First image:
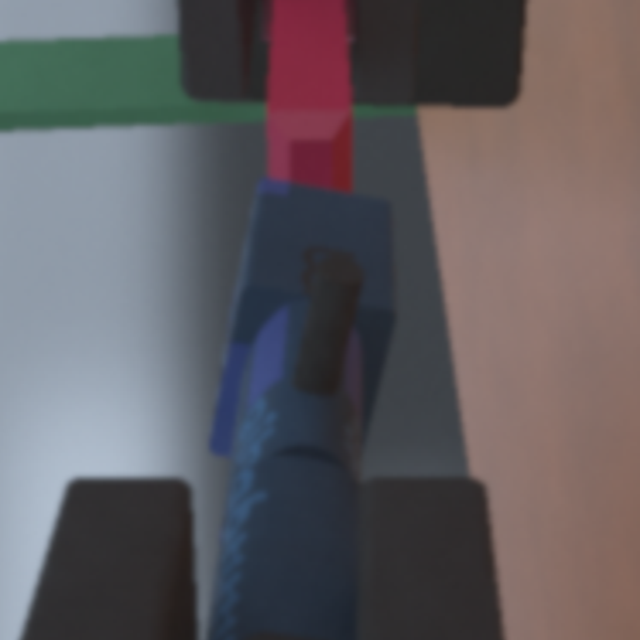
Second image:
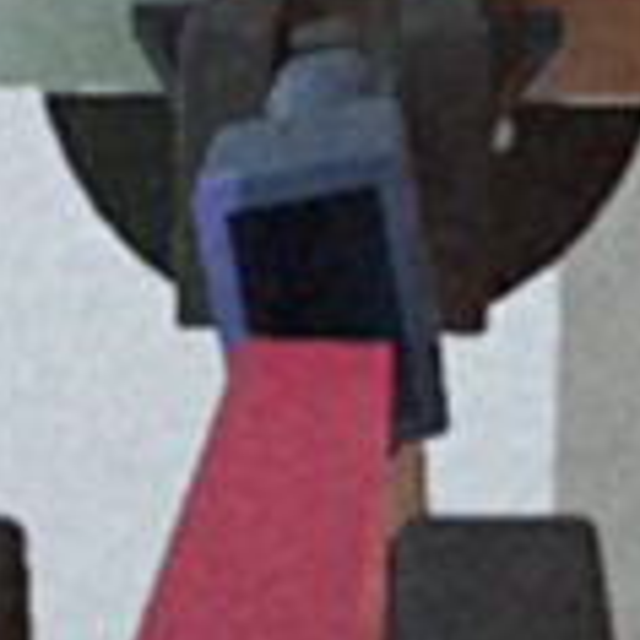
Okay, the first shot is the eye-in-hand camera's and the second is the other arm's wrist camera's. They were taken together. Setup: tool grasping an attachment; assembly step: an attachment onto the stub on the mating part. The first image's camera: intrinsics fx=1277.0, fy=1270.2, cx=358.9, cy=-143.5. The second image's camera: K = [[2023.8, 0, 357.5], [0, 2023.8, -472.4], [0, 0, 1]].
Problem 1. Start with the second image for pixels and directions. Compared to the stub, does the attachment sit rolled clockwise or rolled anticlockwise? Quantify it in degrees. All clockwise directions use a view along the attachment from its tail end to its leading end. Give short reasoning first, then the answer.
Across its leading end, its midline runs from (215, 332) to (428, 292)
Matched to the stub, that would run from (214, 310) to (430, 315)
So it's rolled about 12° clockwise
Answer: Clockwise, 12°

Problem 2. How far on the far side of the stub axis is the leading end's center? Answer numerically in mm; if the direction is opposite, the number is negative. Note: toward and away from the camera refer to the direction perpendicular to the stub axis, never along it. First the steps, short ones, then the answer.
Leading end at (322, 312), stub at (314, 446)
Gap along the axis ≈ 6.4 mm
Pushed straight on, it lands at (313, 348)
Its miss has a component of 95.1 px nearer to the camera
Scale that way ≈ 19.32 px/mm
Offset = 95.1 / 19.32 = 4.9 mm
Answer: -4.9

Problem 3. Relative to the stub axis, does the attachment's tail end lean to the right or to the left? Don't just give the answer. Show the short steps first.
Leading end at (322, 312)
50 mm back along its center line: (337, 128)
If it were straight, that would be at (364, 129)
The difference has a component of 27.1 px to the left
At about 12.35 px/mm, that's 27.1 / 12.35 = 2.2 mm
Its tail end leans asin(2.2 / 50) = 3° that way, so its leading end points to the right
Answer: Left

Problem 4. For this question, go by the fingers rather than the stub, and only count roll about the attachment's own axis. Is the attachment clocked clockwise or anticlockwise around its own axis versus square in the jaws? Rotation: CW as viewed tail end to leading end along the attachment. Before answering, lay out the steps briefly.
Across its leading end, its midline runs from (215, 332) to (428, 292)
Square in the fingers, that would run from (214, 310) to (430, 315)
So it's rolled about 12° clockwise
Answer: Clockwise

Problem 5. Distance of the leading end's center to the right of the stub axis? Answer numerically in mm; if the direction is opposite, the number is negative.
-1.1
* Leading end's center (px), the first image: (309, 263)
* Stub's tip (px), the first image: (310, 177)
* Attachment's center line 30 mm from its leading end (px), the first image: (290, 521)
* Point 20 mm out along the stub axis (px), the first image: (310, 308)
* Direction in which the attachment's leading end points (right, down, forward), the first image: [0.01, -0.28, 0.96]
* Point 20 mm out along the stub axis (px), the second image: (337, 331)
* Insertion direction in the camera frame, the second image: [-0.05, -0.09, -0.99]
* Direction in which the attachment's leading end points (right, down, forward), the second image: [-0.01, -0.09, -1.00]
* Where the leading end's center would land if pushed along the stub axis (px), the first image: (309, 224)

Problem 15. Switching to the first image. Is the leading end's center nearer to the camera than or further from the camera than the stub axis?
Further
